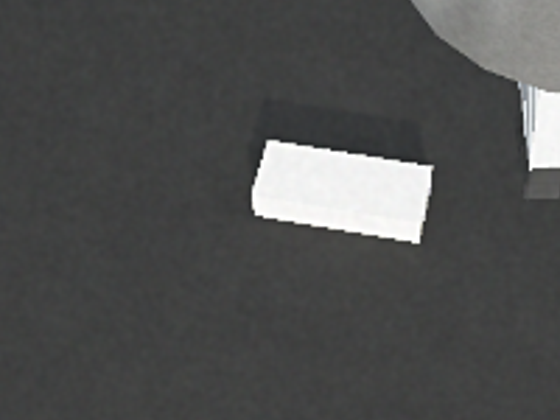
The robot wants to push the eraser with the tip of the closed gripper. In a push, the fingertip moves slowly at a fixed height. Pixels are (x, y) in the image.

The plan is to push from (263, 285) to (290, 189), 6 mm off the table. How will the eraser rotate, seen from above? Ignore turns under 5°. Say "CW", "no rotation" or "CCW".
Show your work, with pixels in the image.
In the image, it goes mostly up.
The center of mass is at (343, 191).
The push's line passes left of the center of mass.
Pushing up, left of the center of mass, turns it clockwise.
Answer: CW
